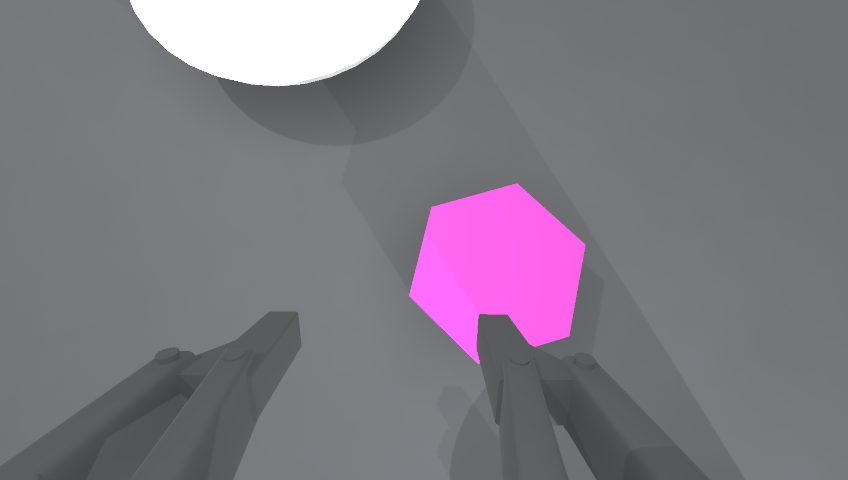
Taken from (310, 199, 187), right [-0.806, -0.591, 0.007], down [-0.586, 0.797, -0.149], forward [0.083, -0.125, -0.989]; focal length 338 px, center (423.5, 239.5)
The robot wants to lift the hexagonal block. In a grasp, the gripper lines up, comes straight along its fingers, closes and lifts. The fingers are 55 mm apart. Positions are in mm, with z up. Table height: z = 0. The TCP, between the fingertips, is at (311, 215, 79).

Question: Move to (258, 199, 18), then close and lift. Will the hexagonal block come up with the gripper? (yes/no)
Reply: no
